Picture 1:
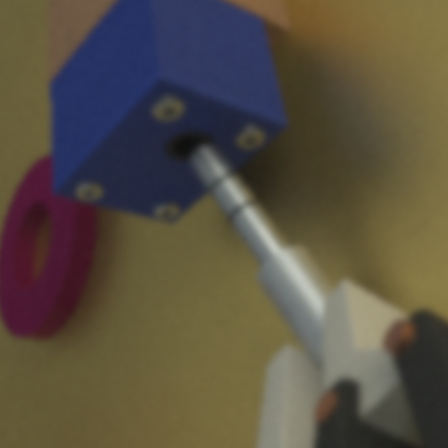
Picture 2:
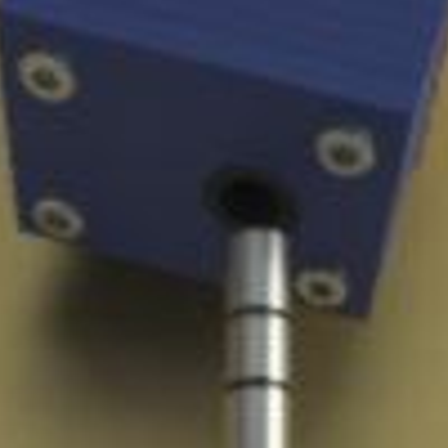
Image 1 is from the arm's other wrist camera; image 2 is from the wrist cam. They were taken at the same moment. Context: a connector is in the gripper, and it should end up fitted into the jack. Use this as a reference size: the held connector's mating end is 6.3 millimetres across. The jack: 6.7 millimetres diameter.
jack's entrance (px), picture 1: [189, 146]
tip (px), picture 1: [202, 153]
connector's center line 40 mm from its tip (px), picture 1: [311, 308]
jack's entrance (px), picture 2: [251, 203]
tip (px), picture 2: [258, 235]
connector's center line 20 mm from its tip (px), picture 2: [257, 421]
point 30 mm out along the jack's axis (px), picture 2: [166, 441]
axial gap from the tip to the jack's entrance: 2.5 mm
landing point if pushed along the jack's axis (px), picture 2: [265, 217]
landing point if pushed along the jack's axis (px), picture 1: [200, 144]

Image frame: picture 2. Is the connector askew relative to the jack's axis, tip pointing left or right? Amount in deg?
left, 18 degrees

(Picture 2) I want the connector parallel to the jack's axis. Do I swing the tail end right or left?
left

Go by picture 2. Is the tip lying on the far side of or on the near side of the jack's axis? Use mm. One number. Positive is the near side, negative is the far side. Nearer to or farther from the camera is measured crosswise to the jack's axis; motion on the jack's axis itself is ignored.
-1.3

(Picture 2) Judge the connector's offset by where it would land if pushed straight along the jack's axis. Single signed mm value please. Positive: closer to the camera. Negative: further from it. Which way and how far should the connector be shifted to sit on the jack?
1.3

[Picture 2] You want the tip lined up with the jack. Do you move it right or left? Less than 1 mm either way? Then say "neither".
left

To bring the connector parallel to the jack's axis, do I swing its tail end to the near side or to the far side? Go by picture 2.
near side

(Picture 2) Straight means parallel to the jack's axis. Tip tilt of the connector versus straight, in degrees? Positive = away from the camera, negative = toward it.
-12°

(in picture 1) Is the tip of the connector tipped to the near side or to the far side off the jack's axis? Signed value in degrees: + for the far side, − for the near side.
2

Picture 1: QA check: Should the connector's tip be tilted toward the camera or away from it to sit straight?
The tip should be tilted 2° toward the camera.
